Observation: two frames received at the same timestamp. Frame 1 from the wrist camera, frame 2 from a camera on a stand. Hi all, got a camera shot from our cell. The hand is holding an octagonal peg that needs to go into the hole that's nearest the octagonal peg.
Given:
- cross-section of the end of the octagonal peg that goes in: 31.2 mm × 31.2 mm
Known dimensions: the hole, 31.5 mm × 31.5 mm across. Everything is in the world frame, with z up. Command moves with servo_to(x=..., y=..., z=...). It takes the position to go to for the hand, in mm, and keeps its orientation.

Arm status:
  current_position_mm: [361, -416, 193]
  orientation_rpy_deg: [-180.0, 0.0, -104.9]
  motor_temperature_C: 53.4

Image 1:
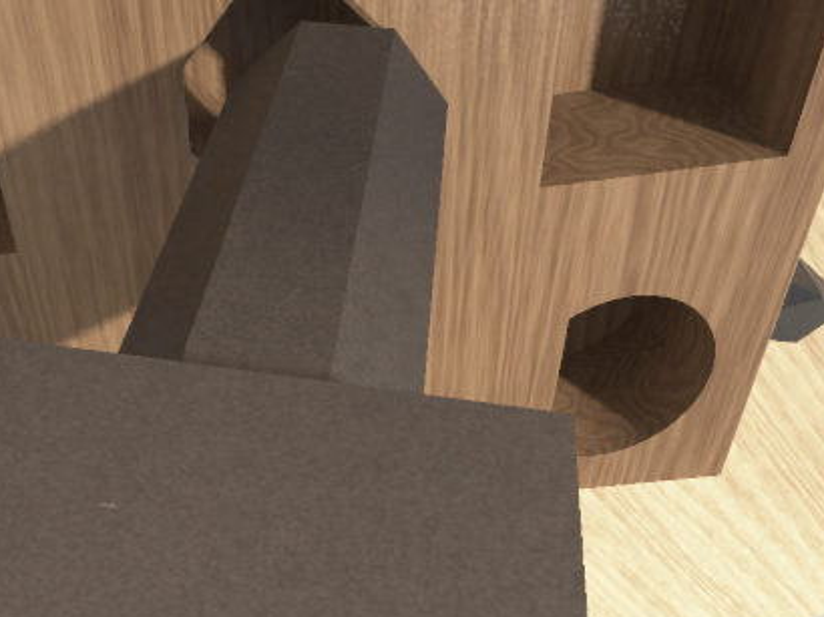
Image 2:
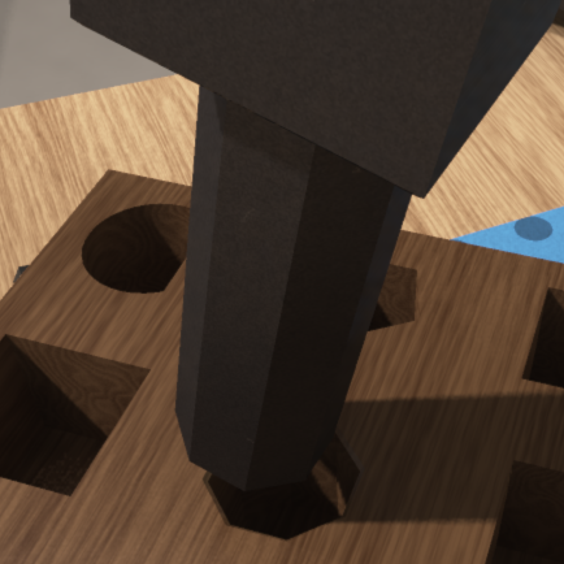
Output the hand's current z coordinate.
193

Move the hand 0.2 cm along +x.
servo_to(x=363, y=-416, z=193)
